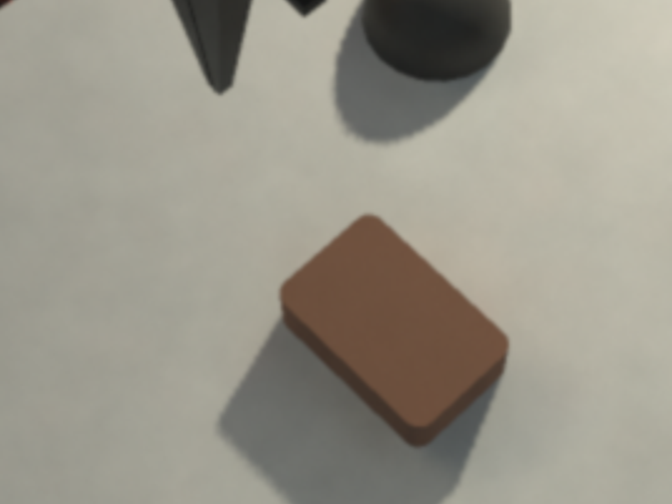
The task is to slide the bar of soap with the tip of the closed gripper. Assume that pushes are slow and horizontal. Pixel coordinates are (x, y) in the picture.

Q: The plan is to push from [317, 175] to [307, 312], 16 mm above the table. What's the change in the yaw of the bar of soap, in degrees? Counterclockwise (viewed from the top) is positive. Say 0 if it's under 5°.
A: 21
